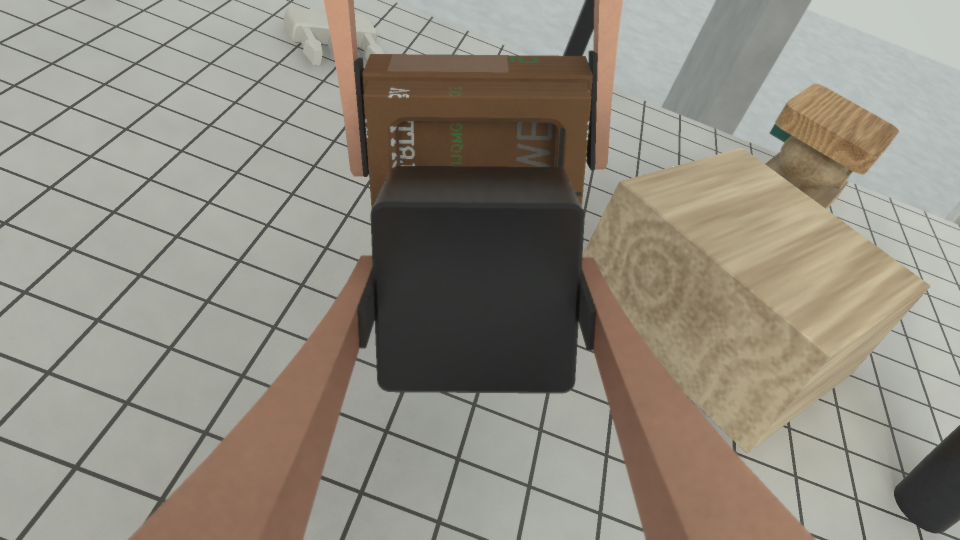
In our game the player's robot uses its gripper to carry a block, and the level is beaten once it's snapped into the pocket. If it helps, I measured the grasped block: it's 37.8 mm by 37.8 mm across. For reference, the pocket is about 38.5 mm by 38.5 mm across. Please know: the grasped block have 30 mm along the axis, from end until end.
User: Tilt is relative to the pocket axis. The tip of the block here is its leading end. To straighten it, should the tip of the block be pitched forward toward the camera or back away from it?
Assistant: The tip should be pitched forward toward the camera.
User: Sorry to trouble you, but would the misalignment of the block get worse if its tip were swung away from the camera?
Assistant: Yes
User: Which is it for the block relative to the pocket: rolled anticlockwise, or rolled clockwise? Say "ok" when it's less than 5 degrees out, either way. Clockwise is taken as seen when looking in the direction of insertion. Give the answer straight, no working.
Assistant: ok
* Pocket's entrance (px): (476, 198)
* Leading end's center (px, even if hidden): (477, 251)
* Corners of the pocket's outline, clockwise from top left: (393, 123), (560, 125), (551, 266), (401, 265)
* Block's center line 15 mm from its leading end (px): (477, 275)
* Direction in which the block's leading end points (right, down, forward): [0.00, -0.35, 0.94]
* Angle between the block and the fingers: 0 degrees
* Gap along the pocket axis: 25 mm
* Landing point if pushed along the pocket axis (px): (477, 199)
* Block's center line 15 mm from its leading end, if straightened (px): (476, 288)
